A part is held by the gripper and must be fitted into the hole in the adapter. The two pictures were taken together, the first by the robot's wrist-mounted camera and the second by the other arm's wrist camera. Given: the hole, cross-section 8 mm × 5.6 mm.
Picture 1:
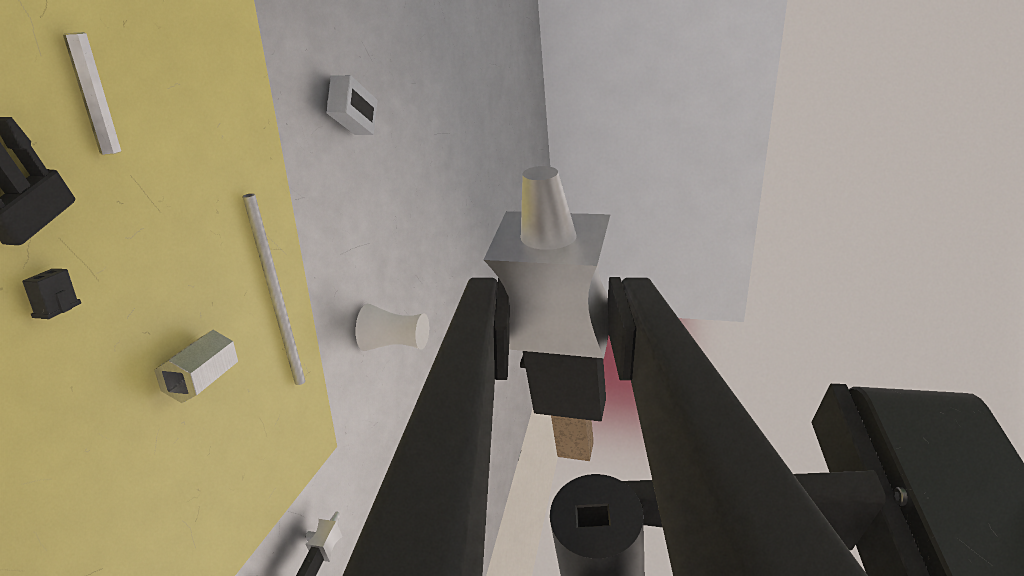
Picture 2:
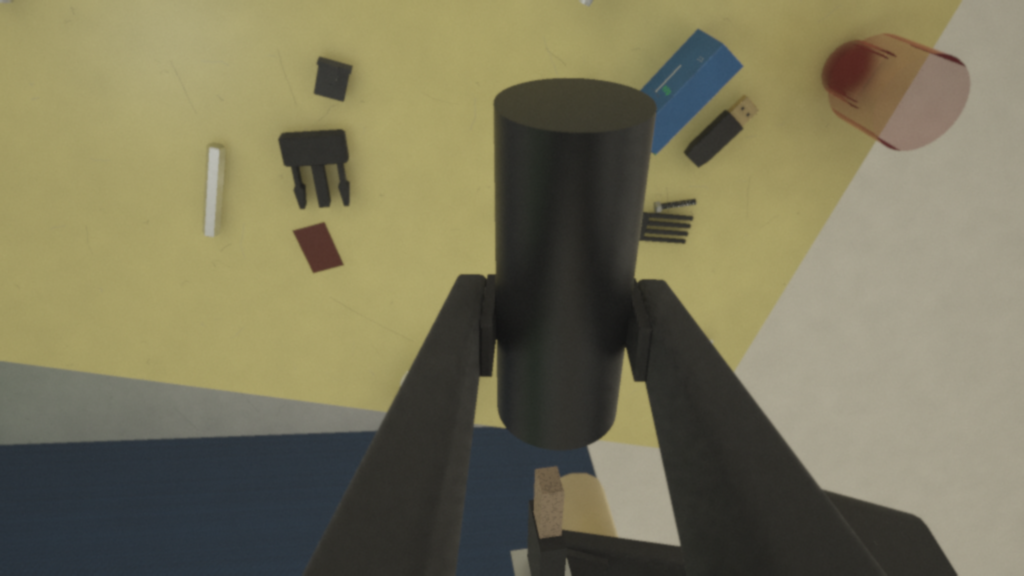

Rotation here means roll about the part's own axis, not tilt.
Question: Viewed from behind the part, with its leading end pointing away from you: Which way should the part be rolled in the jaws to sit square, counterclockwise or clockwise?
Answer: counterclockwise
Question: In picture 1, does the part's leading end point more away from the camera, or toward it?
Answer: away
